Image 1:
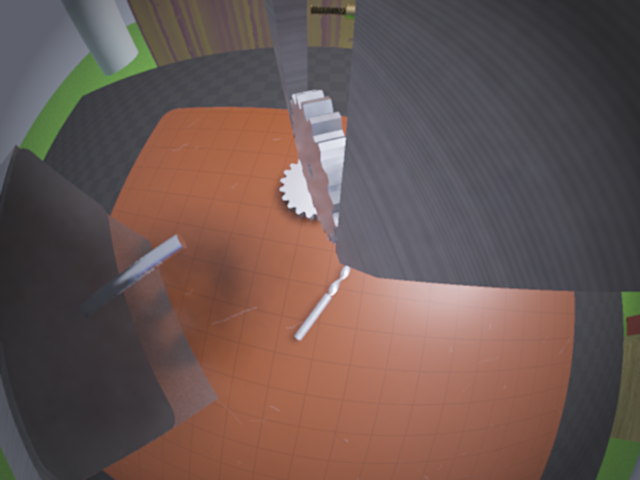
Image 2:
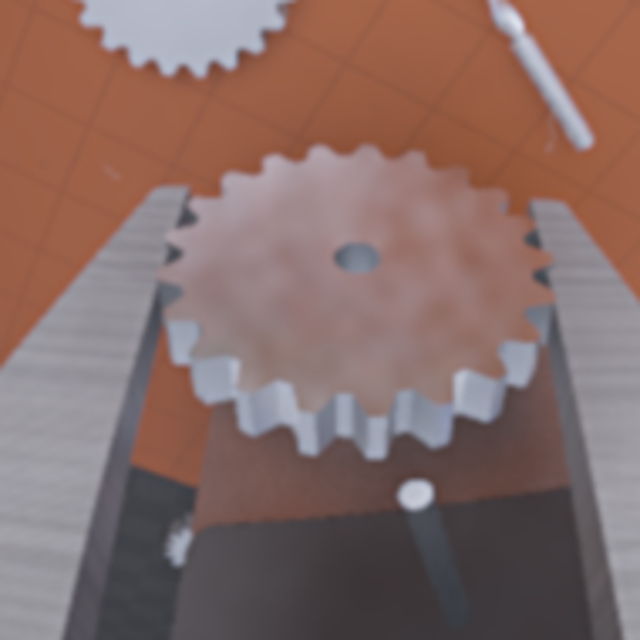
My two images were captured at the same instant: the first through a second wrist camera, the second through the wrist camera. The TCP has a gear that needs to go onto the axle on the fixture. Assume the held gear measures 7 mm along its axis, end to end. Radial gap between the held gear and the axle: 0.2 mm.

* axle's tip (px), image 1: (181, 241)
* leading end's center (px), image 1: (310, 170)
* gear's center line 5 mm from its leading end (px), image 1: (325, 165)
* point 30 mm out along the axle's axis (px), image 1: (266, 190)
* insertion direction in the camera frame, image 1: [-0.85, 0.50, -0.18]
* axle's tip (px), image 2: (415, 494)
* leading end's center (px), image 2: (356, 300)
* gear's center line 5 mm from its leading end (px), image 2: (356, 270)
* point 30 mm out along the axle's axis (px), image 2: (375, 376)
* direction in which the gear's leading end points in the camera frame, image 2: [-0.06, 0.81, 0.58]
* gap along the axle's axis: 45 mm
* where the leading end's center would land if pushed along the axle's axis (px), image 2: (420, 494)
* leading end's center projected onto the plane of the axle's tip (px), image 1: (182, 242)
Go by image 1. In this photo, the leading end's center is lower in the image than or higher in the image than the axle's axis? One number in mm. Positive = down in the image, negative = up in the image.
+1
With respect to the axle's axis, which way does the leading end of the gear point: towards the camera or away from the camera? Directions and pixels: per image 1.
away
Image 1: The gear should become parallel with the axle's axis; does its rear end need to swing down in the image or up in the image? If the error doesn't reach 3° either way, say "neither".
up
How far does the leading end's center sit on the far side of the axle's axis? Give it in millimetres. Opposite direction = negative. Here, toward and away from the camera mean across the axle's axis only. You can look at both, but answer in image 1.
0
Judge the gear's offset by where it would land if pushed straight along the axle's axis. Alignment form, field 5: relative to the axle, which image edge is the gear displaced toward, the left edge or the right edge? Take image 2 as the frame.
Right edge
